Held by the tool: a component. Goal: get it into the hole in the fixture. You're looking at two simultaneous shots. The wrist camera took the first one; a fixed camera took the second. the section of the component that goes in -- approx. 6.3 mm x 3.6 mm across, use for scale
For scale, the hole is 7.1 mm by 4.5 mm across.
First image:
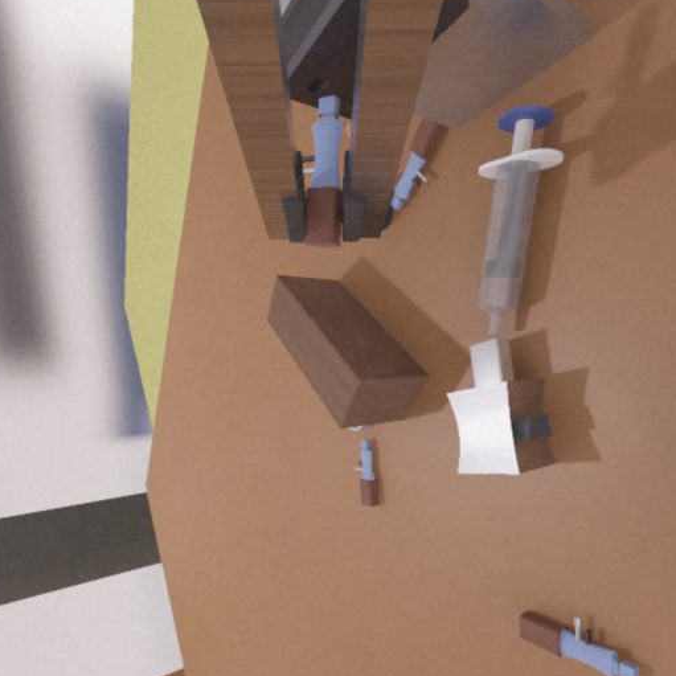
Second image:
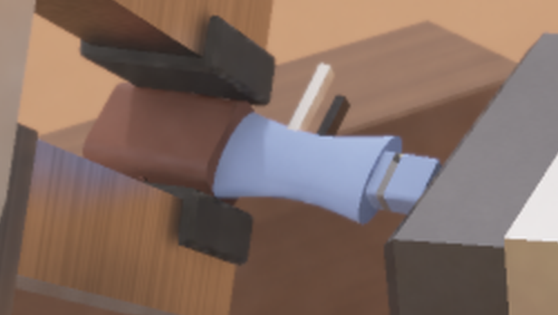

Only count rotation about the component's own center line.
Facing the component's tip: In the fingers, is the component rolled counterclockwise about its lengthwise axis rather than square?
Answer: no
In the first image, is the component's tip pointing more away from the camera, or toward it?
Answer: away
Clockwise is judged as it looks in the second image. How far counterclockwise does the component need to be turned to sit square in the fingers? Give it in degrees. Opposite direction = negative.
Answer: 27
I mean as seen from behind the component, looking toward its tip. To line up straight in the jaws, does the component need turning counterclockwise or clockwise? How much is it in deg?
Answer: 27° clockwise
